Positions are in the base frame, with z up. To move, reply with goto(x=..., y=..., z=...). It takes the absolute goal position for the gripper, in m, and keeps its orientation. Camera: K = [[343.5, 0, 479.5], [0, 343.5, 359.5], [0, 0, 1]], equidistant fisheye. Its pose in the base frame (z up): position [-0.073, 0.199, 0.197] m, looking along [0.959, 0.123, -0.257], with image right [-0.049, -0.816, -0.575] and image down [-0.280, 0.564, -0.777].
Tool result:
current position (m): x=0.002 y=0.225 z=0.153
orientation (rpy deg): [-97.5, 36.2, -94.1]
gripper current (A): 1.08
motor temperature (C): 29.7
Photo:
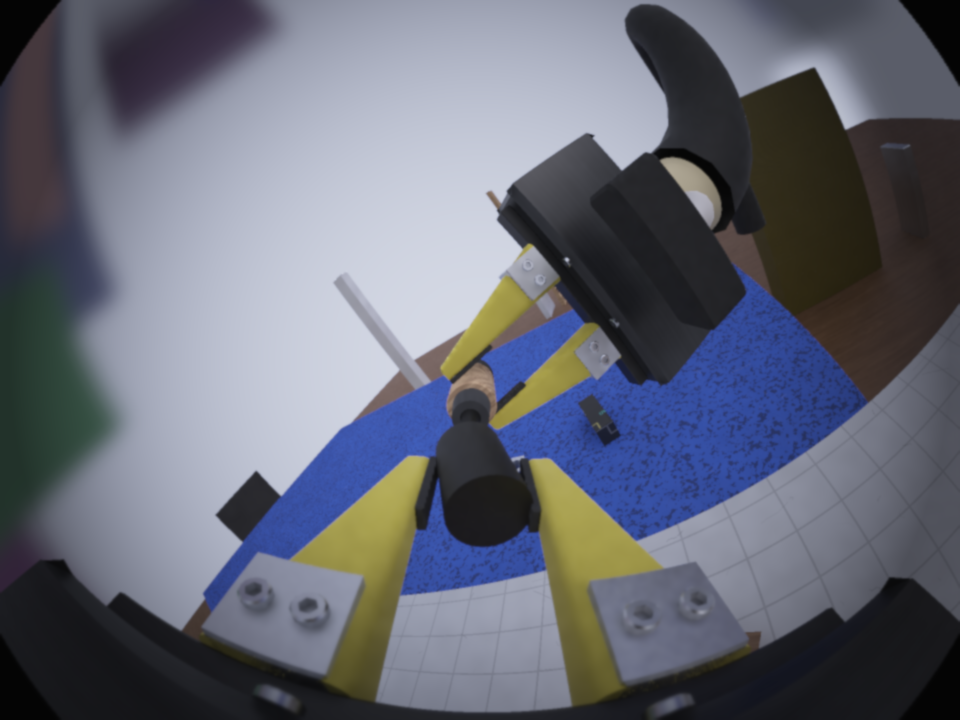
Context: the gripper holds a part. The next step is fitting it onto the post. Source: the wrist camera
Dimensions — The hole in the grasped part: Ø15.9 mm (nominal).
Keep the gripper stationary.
goto(x=0.002, y=0.225, z=0.153)

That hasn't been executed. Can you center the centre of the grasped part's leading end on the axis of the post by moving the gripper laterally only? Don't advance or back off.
goto(x=0.002, y=0.227, z=0.152)
